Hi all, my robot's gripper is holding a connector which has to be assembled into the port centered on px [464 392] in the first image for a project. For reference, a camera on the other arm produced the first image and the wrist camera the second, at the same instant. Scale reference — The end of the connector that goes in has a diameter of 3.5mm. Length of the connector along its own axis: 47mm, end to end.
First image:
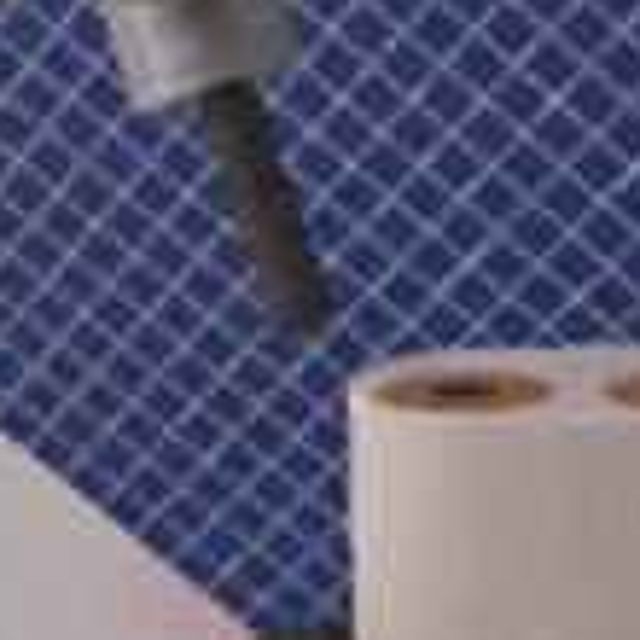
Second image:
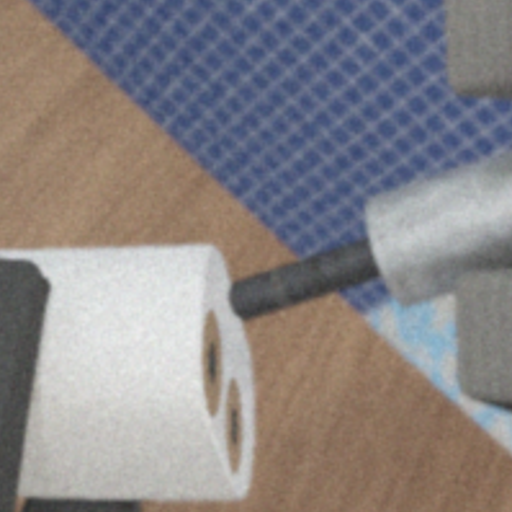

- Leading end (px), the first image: (307, 329)
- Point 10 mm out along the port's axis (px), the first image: (461, 209)
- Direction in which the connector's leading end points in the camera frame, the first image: [0.33, 0.94, -0.01]
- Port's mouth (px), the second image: (212, 363)
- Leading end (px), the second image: (234, 303)
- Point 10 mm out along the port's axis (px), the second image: (321, 361)
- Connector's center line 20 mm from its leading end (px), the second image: (458, 229)
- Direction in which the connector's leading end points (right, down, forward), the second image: [-0.93, 0.31, 0.21]
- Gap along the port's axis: 3.4 mm
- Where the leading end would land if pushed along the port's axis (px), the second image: (195, 304)
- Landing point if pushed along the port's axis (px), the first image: (308, 390)
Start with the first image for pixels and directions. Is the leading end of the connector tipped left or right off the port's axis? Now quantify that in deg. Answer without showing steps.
Right, 18°
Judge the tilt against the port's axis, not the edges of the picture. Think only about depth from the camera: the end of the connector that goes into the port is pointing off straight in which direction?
Toward the camera
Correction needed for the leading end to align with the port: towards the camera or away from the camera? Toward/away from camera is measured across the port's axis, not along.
Towards
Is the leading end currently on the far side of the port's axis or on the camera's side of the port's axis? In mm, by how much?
Far side, 1.6 mm
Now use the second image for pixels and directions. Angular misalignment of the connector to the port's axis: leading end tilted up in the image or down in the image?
Down
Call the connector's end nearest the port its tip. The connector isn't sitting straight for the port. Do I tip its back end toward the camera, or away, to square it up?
Away
